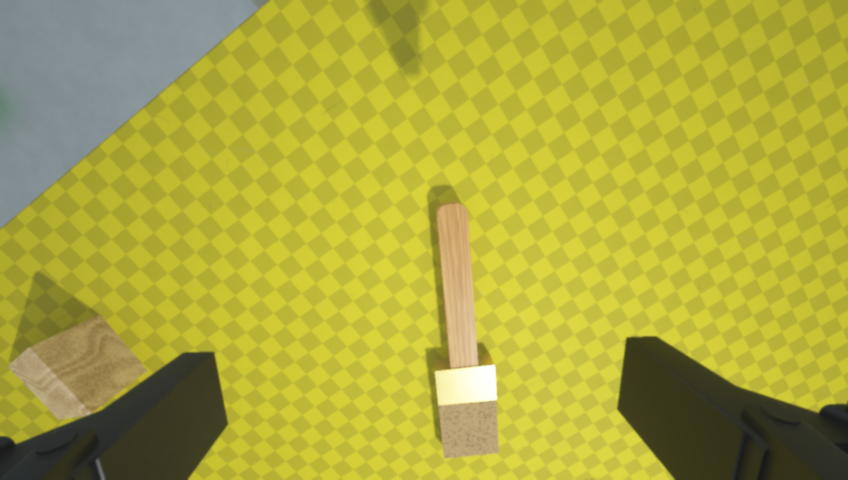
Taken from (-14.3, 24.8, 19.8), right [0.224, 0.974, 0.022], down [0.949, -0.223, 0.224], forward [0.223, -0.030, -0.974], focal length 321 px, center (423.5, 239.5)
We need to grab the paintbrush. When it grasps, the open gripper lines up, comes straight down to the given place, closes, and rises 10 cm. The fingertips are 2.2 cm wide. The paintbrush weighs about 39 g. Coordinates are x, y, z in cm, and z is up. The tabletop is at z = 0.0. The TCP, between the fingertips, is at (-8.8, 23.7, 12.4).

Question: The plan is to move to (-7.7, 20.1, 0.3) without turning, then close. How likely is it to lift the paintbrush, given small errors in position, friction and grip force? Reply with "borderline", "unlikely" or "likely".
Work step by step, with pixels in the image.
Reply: Open fingertips: (286, 287) and (451, 282)
Their height above the table: 0.3 cm
Way in: a finger hits the paintbrush at (453, 304).
Answer: unlikely

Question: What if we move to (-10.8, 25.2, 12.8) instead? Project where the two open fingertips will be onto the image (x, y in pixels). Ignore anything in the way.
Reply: (240, 315) and (687, 300)

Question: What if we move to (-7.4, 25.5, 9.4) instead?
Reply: (332, 356) and (623, 345)

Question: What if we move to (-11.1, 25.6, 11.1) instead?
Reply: (282, 277) and (650, 265)

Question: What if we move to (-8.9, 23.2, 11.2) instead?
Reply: (228, 363) and (580, 350)

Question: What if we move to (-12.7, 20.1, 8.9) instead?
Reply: (138, 246) and (445, 237)

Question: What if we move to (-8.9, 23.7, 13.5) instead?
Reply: (189, 419) and (648, 402)

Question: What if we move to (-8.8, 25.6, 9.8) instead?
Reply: (319, 326) and (628, 315)
